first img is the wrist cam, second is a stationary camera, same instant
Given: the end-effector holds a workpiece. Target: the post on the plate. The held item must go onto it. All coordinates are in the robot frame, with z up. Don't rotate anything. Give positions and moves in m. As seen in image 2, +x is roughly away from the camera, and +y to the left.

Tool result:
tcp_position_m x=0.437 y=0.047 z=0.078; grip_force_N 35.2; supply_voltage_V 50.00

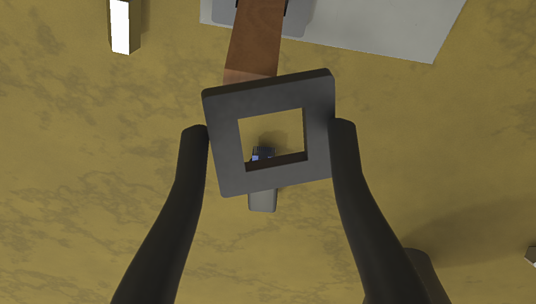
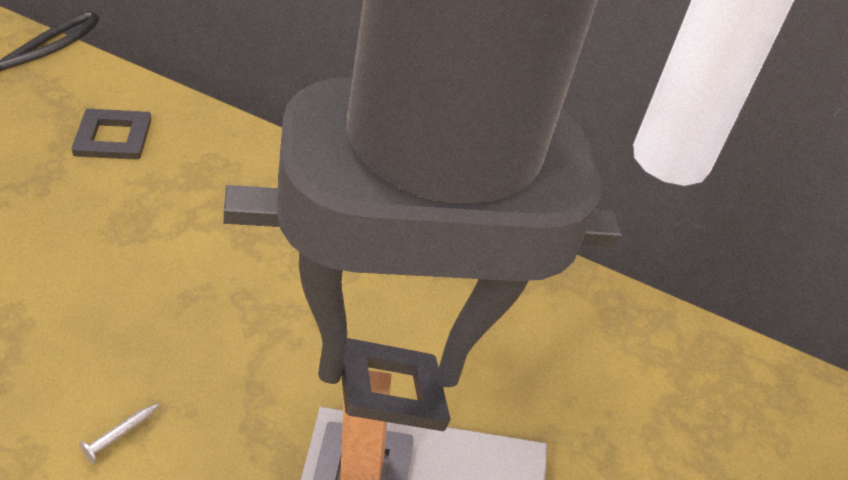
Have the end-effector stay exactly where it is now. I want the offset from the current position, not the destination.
x=0.000 y=0.000 z=0.000

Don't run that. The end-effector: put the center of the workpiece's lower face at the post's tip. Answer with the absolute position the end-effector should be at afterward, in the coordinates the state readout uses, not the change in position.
x=0.443 y=0.056 z=0.069
